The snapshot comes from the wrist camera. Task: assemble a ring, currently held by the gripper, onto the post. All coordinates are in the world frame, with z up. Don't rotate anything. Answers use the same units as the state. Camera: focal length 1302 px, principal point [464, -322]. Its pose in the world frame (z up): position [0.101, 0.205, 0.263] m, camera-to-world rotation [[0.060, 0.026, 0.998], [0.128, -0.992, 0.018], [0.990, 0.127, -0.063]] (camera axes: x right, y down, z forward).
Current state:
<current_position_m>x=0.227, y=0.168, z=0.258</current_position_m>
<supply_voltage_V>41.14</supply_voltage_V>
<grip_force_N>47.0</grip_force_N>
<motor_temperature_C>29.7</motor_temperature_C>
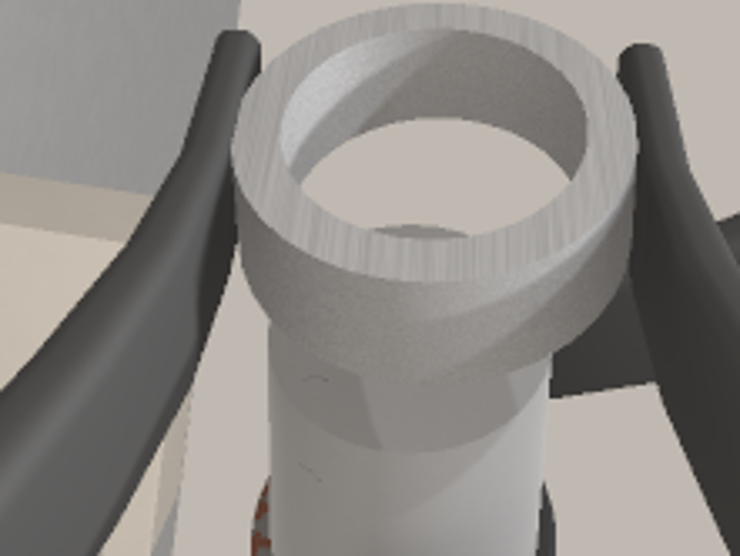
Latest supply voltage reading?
41.14 V
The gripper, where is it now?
x=0.227, y=0.168, z=0.258
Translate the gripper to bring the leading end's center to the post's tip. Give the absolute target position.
x=0.230, y=0.157, z=0.257
